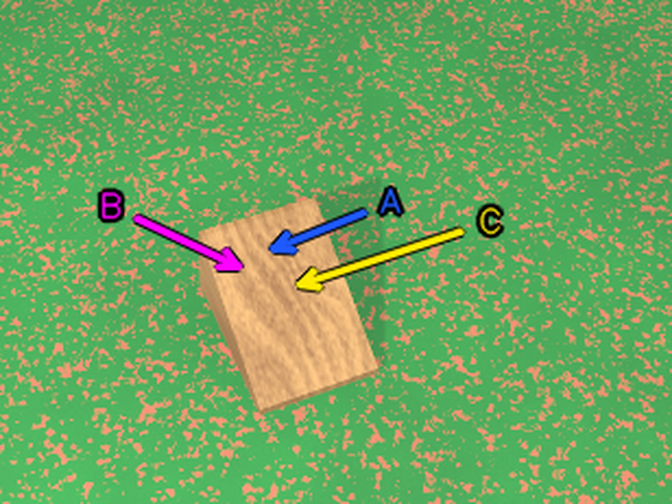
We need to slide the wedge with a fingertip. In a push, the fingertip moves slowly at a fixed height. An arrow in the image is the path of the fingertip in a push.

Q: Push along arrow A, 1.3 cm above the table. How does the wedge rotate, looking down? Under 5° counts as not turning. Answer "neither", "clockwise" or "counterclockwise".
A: counterclockwise
